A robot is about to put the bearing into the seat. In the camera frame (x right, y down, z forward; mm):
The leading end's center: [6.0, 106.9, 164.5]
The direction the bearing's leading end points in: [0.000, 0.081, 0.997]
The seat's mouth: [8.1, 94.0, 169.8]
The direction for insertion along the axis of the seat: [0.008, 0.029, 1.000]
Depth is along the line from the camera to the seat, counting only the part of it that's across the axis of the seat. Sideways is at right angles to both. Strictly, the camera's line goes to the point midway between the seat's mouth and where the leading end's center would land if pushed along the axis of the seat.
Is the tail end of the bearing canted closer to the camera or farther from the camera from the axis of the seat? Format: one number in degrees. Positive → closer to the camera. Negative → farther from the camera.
3
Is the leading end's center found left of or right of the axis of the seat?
Left
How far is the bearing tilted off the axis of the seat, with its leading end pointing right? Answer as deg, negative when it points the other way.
-1
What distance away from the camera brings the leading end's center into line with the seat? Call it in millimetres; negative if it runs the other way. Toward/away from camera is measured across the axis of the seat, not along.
-12.9
